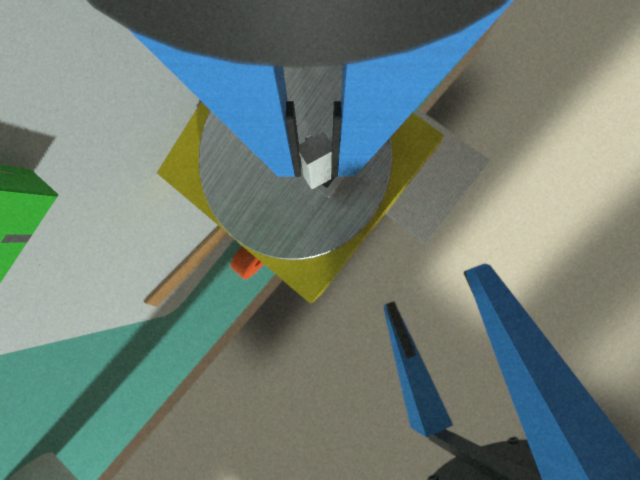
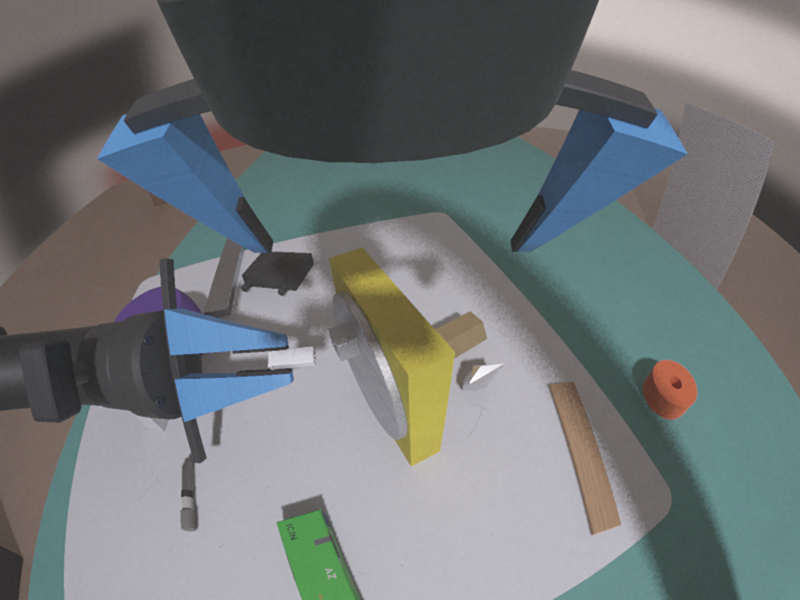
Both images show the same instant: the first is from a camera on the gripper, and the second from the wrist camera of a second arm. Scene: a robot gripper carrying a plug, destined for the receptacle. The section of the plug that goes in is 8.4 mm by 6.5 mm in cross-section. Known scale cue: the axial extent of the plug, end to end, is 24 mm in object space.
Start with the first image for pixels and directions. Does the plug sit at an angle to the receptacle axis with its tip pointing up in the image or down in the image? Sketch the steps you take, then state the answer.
Tip at [317, 177]
20 mm back along its center line: [315, 153]
If it were straight, that would be at [301, 171]
The difference has a component of 18.4 px up in the image
At about 3.22 px/mm, that's 18.4 / 3.22 = 5.7 mm
Its tail end leans asin(5.7 / 20) = 17° that way, so its tip points down in the image
So: Down

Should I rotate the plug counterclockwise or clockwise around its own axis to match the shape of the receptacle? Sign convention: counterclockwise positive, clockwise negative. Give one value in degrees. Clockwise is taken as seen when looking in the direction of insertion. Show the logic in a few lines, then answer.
Across its tip, its midline runs from [307, 182] to [327, 171]
Matched to the receptacle, that would run from [309, 185] to [324, 168]
So it's rolled about 20° clockwise
So: 20

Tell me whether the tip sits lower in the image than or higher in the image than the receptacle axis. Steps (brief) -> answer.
Tip at [317, 177], receptacle at [327, 174]
Gap along the axis ≈ 11.8 mm
Pushed straight in, it lands at [324, 179]
Its miss has a component of 5.4 px down in the image
Scale that way ≈ 2.55 px/mm
Offset = 5.4 / 2.55 = 2.1 mm
So: Lower

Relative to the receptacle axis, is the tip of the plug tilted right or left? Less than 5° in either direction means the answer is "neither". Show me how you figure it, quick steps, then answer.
Tip at [317, 177]
20 mm back along its center line: [315, 153]
If it were straight, that would be at [301, 171]
The difference has a component of 13.5 px right
At about 3.08 px/mm, that's 13.5 / 3.08 = 4.4 mm
Its tail end leans asin(4.4 / 20) = 13° that way, so its tip points left
So: Left

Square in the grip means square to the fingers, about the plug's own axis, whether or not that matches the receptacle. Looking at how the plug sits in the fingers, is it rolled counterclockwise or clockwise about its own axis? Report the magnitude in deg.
Counterclockwise, 30°
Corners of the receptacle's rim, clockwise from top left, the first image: [326, 159], [340, 170], [327, 188], [313, 178]
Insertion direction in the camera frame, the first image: [0.23, -0.06, 0.97]
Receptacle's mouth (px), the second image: [334, 345]
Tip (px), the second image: [314, 356]
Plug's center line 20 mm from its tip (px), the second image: [277, 359]
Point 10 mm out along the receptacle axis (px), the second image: [316, 352]
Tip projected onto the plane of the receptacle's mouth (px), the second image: [335, 347]

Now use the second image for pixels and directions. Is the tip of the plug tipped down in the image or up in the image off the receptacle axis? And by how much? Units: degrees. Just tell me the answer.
Down, 15°

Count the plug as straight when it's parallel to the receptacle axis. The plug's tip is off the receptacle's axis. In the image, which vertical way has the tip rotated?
Down
